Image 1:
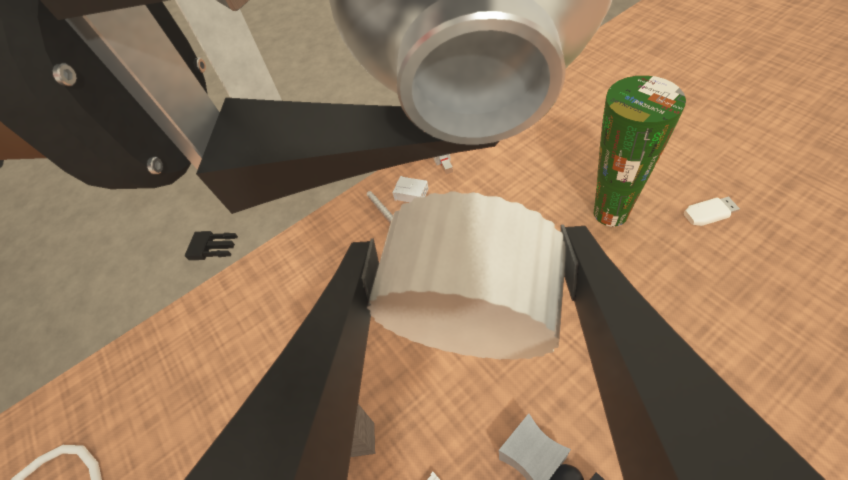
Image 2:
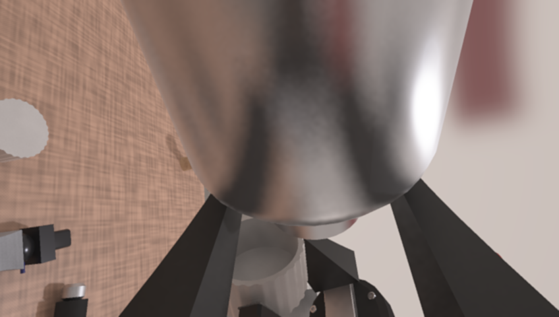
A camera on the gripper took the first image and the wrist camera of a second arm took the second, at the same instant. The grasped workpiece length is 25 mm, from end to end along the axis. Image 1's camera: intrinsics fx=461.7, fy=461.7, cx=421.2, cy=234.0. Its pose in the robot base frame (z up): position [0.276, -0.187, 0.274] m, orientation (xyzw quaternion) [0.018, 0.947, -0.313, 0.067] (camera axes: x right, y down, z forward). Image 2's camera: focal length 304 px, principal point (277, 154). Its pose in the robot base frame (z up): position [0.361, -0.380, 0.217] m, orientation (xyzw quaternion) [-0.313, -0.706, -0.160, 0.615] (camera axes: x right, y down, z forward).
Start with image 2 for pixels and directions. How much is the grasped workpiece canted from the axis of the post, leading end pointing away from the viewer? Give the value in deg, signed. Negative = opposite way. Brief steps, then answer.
Leading end at (255, 245)
20 mm back along its center line: (260, 274)
If it were straight, that would be at (262, 267)
The difference has a component of 7.5 px toward the viewer
At about 1.77 px/mm, that's 7.5 / 1.77 = 4.2 mm
Its rear end leans asin(4.2 / 20) = 12° that way, so its leading end points away from the viewer
So: 12
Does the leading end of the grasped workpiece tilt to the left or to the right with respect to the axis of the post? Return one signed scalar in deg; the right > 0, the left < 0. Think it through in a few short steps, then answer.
Leading end at (255, 245)
20 mm back along its center line: (260, 274)
If it were straight, that would be at (262, 267)
The difference has a component of 2.1 px to the left
At about 1.94 px/mm, that's 2.1 / 1.94 = 1.1 mm
Its rear end leans asin(1.1 / 20) = 3° that way, so its leading end points to the right
So: 3
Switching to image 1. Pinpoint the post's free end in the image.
(480, 90)
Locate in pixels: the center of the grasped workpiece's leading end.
(475, 241)
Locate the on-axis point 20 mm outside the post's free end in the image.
(486, 154)
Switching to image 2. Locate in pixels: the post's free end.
(314, 200)
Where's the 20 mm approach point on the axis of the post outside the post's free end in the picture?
(316, 229)
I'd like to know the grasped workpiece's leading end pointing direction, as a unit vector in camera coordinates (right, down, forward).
[-0.11, -0.89, -0.45]
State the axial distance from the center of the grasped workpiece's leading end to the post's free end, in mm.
25.0
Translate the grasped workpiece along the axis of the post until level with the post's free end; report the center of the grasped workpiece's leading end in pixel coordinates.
(244, 211)
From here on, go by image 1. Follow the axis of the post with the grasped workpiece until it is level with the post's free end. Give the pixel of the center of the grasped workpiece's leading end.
(470, 169)
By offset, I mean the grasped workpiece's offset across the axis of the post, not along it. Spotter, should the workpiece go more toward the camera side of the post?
Yes
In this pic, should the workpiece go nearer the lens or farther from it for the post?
Nearer
